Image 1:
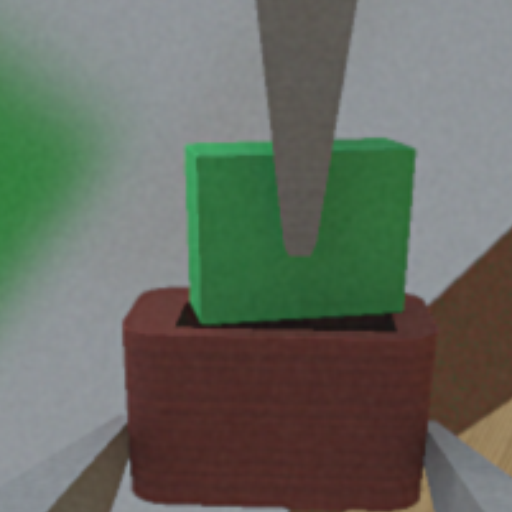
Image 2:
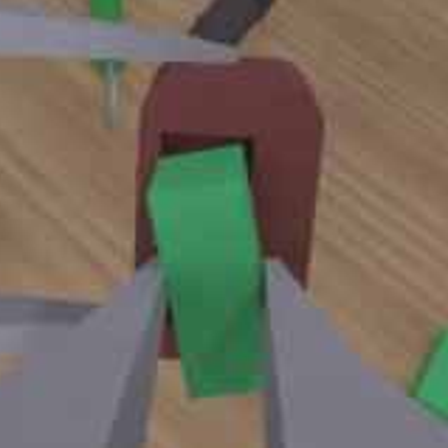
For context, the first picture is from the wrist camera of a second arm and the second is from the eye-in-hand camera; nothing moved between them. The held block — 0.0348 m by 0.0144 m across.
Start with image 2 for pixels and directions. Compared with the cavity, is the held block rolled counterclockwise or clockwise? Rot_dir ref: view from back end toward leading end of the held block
counterclockwise
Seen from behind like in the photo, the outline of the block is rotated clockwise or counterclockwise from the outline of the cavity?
counterclockwise
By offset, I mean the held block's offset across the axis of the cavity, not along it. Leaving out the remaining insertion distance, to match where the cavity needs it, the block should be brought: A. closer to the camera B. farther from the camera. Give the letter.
A
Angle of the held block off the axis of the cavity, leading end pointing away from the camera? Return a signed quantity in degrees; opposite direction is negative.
1
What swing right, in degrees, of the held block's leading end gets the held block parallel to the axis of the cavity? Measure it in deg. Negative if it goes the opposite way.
-1
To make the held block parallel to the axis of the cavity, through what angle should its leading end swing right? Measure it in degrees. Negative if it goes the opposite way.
-1
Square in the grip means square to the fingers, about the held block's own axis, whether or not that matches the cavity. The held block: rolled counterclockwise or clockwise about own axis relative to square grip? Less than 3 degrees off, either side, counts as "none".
counterclockwise
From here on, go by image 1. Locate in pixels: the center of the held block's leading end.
(294, 307)
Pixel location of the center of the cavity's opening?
(286, 316)
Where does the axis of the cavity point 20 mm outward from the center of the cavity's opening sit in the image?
(289, 194)
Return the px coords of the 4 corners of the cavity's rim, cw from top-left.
(185, 302), (389, 306), (398, 332), (174, 327)
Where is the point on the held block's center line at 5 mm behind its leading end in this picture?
(294, 279)
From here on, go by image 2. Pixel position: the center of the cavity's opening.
(201, 235)
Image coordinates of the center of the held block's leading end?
(218, 245)
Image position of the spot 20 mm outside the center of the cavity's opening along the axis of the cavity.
(198, 273)
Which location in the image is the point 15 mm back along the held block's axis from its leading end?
(216, 272)
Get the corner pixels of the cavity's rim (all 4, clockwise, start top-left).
(161, 131), (254, 137), (238, 331), (152, 325)
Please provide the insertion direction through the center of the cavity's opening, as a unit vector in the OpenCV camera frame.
[0.03, -0.41, 0.91]
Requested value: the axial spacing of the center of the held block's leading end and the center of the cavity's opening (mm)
1
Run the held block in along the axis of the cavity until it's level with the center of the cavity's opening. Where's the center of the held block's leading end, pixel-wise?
(218, 243)
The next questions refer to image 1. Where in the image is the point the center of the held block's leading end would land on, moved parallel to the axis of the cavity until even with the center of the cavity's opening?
(294, 311)
